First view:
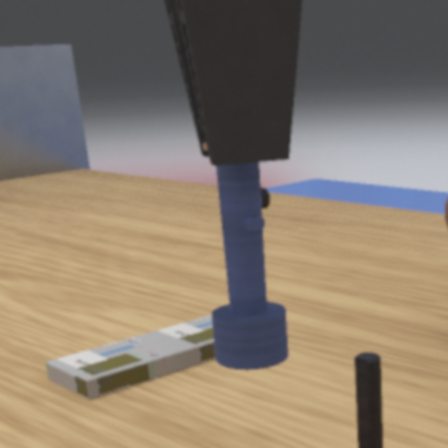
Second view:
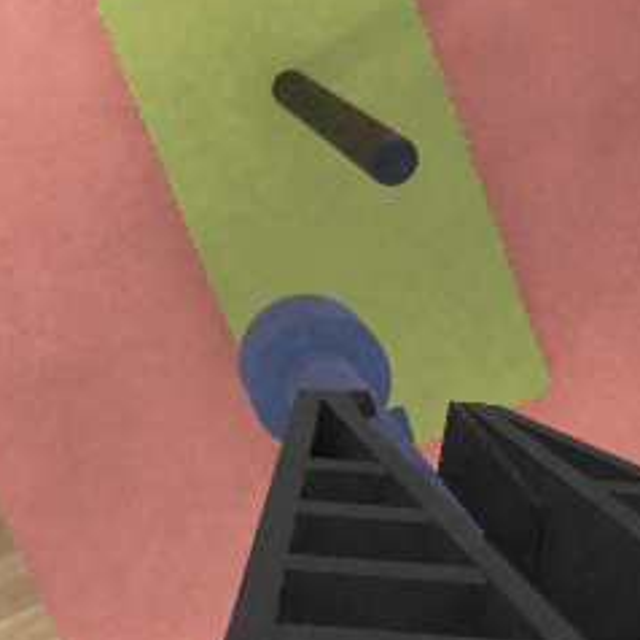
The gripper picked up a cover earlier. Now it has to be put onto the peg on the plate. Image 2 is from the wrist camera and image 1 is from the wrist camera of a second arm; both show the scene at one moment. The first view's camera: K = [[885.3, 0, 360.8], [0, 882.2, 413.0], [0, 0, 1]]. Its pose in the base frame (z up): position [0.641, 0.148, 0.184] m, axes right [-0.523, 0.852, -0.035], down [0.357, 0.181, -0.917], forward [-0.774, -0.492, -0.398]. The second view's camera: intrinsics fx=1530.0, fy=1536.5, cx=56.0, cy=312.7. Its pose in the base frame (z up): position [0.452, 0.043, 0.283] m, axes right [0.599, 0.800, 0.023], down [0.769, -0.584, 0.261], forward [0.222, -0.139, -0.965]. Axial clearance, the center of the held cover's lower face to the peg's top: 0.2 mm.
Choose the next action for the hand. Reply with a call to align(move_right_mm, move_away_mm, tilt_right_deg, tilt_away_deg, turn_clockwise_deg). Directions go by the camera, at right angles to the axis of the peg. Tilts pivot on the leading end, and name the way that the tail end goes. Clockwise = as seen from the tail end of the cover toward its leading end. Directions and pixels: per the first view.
align(23.2, -1.9, -1, 0, 0)
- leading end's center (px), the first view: [252, 358]
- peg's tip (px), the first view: [367, 355]
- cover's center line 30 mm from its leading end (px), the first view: [241, 208]
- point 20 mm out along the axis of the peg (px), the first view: [364, 258]
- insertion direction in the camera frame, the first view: [0.04, 0.92, 0.40]
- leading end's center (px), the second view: [304, 358]
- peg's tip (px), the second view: [393, 161]
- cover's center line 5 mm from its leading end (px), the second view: [312, 371]
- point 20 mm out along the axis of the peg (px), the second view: [444, 197]
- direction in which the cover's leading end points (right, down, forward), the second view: [-0.02, -0.25, 0.97]
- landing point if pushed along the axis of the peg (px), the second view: [303, 357]
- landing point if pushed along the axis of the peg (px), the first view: [252, 359]
